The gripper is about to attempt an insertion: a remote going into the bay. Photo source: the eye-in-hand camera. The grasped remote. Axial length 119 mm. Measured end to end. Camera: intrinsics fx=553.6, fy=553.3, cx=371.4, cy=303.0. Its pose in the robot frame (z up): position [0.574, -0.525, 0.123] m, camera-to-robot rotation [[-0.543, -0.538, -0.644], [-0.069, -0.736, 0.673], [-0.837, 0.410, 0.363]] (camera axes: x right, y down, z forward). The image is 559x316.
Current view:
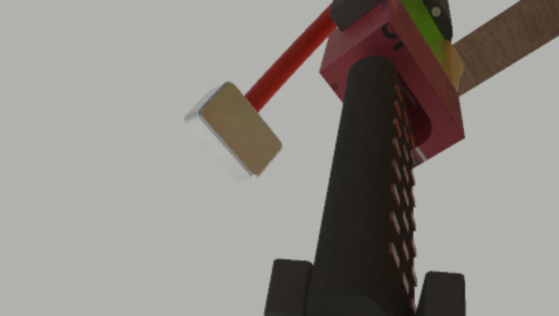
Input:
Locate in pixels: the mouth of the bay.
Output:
[393, 110]
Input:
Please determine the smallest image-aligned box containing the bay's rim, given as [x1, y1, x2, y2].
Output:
[353, 64, 431, 150]
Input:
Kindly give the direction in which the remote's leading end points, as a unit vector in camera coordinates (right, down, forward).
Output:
[0.05, -0.71, 0.71]
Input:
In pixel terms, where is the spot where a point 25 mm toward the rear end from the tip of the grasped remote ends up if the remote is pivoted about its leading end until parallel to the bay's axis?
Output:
[378, 135]
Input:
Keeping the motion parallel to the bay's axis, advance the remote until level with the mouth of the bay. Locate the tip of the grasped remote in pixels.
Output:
[381, 93]
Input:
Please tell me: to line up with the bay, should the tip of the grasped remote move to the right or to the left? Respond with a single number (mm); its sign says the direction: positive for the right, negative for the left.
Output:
+4.8
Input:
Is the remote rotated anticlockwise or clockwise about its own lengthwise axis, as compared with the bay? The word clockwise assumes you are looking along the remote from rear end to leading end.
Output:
clockwise
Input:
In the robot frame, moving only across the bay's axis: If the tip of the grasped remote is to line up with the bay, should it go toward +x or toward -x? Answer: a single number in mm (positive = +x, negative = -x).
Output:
-8.1
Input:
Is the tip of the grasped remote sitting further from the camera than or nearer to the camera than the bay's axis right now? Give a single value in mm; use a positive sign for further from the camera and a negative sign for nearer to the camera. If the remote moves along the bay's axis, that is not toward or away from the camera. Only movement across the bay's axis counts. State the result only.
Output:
-6.6
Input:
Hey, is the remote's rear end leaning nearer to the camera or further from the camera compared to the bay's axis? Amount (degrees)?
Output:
0 degrees
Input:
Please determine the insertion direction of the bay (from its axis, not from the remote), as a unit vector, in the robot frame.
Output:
[-0.10, 0.99, -0.07]
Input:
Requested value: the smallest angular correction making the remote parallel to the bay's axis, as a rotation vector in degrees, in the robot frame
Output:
[0, 0, 0]
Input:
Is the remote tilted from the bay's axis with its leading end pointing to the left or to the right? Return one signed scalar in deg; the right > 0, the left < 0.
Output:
0
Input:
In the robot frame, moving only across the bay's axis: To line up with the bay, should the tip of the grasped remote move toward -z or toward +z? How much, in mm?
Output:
0.2 mm -z
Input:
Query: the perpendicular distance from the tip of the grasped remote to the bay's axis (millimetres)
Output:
8.2
